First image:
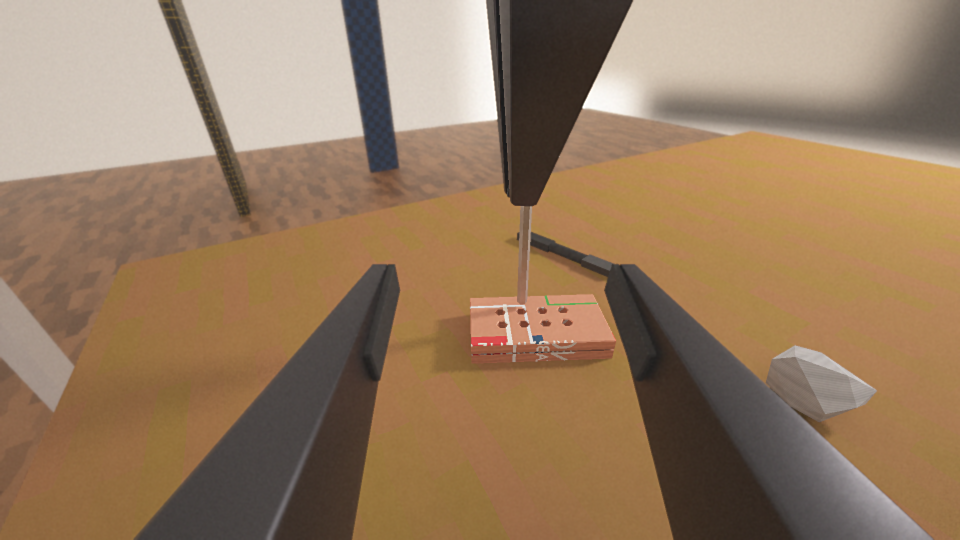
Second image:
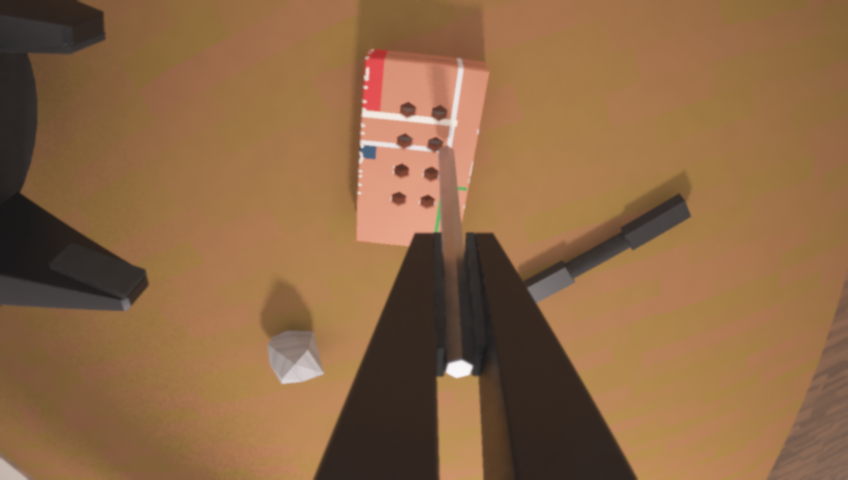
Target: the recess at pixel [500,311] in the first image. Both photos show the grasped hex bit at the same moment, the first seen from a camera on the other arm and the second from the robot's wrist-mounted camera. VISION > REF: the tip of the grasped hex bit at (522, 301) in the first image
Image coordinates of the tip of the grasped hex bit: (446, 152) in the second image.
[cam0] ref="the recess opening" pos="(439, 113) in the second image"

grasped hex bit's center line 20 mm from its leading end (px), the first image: (523, 265)
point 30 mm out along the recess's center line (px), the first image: (501, 256)
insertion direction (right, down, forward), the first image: [0.01, 0.85, 0.53]
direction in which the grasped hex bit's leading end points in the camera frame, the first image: [0.02, 0.85, 0.53]
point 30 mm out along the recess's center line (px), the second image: (441, 159)
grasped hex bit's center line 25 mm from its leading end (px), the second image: (448, 194)
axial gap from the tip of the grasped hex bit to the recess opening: 2.9 mm
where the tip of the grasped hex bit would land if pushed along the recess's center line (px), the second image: (445, 147)
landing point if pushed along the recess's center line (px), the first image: (521, 306)
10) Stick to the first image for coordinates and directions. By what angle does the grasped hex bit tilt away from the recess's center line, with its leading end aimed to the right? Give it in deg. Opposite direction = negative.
1
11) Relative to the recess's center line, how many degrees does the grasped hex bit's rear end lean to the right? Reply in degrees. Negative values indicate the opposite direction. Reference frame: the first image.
-1
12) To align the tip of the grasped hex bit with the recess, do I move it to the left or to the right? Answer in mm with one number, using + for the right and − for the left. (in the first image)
-9.8
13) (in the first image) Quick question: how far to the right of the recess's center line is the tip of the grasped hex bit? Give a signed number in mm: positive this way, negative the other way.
9.8
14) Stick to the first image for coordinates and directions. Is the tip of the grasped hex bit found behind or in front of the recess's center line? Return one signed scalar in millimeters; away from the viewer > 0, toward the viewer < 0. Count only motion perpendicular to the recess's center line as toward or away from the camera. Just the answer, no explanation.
4.6
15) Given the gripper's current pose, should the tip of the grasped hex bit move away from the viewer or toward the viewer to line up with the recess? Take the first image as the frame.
toward
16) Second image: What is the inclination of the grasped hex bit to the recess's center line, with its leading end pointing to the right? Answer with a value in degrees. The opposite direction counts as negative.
0
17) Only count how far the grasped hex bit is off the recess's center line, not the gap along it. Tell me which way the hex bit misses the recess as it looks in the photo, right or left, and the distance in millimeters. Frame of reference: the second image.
Right, 1.3 millimeters
